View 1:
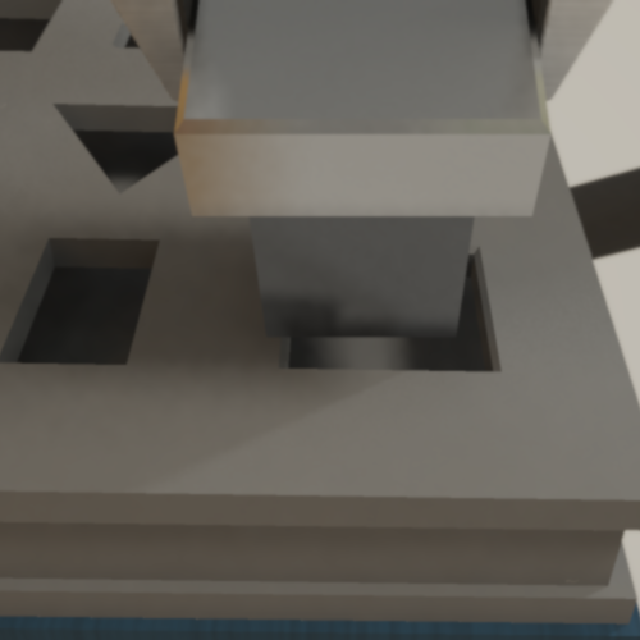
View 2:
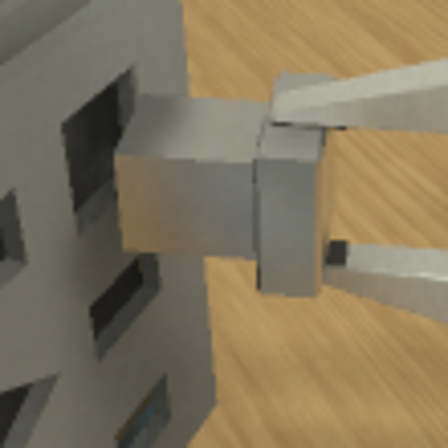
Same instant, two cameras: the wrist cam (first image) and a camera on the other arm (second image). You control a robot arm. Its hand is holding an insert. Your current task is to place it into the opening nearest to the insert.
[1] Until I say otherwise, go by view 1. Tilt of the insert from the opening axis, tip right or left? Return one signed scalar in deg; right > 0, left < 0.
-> +1

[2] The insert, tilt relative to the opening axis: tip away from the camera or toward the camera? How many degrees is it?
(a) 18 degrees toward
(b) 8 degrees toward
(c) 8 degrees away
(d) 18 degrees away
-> d

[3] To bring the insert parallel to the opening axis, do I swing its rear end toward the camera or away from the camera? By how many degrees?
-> away, 18 degrees
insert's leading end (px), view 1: (361, 261)
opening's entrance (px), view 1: (387, 302)
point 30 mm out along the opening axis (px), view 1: (397, 118)
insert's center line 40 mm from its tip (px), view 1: (362, 43)
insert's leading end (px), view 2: (133, 170)
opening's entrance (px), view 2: (107, 148)
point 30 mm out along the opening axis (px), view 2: (220, 175)
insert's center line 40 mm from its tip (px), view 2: (304, 182)
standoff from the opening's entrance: 6.9 mm
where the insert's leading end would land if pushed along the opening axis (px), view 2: (107, 164)
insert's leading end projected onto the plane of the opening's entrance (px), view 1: (359, 299)

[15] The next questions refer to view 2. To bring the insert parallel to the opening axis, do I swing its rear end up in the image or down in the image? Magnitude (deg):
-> down, 10 degrees

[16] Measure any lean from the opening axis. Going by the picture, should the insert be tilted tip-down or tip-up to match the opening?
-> tip-up

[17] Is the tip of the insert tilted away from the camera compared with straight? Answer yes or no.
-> no

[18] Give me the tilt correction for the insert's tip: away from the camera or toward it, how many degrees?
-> Away from the camera, 15°

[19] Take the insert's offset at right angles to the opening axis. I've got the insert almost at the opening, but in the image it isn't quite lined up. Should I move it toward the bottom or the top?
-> top

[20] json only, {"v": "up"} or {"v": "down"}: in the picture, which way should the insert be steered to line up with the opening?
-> {"v": "up"}
